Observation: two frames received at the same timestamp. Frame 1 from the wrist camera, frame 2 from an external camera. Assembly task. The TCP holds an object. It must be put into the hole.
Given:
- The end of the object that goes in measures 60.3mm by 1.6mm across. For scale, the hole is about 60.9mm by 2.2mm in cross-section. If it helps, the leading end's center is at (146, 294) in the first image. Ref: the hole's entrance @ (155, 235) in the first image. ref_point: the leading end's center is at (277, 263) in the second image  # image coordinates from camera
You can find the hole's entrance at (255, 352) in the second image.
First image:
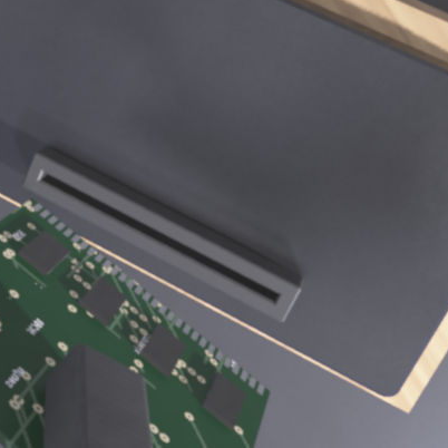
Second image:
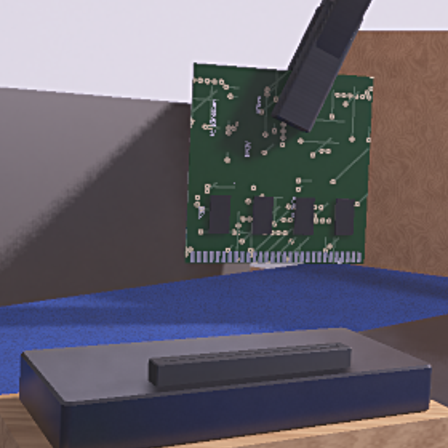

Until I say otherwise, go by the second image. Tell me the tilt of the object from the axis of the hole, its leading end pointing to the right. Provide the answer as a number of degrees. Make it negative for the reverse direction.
0
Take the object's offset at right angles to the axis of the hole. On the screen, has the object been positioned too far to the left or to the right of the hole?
It has been positioned too far to the right.
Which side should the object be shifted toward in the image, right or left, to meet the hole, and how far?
Left, 5.9 mm
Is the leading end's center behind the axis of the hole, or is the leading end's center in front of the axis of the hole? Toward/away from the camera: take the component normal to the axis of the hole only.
behind
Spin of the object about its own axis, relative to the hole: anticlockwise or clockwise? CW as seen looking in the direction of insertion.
clockwise
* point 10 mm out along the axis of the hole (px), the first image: (144, 248)
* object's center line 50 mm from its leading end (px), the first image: (63, 410)
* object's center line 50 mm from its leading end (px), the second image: (284, 115)
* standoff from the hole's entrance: 30.0 mm
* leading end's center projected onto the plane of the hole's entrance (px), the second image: (273, 351)
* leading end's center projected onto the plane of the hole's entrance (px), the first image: (179, 249)
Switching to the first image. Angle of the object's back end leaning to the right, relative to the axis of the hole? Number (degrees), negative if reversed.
0
